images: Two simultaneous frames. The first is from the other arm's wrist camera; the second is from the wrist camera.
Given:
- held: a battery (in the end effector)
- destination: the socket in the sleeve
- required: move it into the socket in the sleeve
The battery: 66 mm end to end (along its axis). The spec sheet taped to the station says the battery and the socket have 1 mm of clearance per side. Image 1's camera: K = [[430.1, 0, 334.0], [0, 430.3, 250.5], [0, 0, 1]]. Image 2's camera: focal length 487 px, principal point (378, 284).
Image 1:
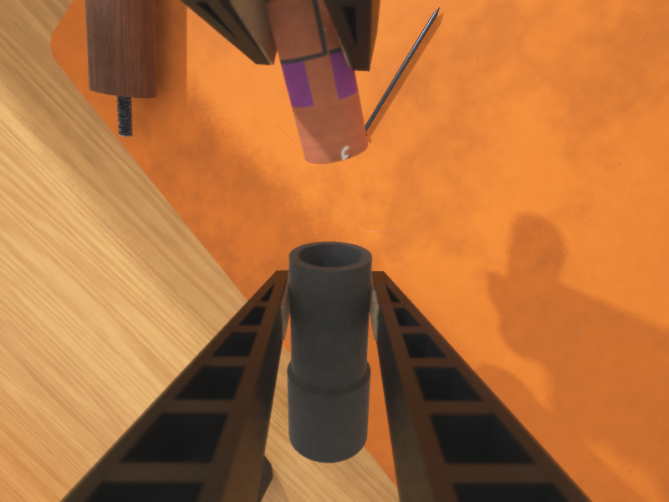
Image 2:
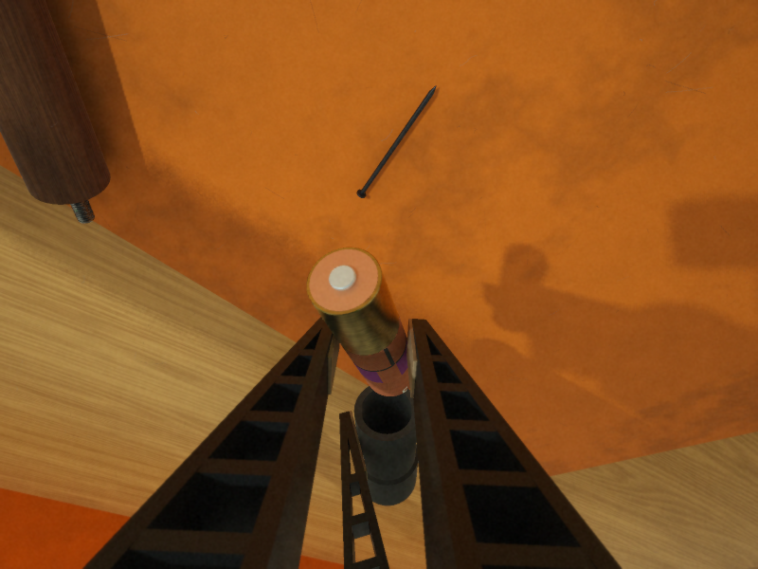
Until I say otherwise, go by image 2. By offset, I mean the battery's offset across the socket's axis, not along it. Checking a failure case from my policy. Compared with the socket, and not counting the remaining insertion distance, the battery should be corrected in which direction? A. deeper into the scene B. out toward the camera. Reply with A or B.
A
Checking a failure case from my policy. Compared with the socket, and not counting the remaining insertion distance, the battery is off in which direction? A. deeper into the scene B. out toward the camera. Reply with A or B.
B
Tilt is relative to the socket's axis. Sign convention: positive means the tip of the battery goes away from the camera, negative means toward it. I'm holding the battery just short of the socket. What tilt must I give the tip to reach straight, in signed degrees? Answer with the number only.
-13
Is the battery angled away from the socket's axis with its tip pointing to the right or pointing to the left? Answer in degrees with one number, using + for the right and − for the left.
+10
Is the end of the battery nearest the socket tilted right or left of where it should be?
right
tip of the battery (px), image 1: (336, 152)
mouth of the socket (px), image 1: (330, 254)
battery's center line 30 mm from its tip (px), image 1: (311, 36)
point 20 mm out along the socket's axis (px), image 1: (331, 192)
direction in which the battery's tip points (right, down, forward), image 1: [0.21, 0.85, 0.49]
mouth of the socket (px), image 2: (386, 409)
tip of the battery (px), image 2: (391, 370)
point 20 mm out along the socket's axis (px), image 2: (386, 383)
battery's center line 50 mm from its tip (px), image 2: (358, 307)
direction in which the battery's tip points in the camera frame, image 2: [0.19, 0.48, 0.86]
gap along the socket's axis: 3.2 cm
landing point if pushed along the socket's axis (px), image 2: (391, 414)
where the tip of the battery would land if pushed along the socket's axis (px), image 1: (334, 257)
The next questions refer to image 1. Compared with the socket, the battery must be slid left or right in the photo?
Left
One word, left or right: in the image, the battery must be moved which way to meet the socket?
left
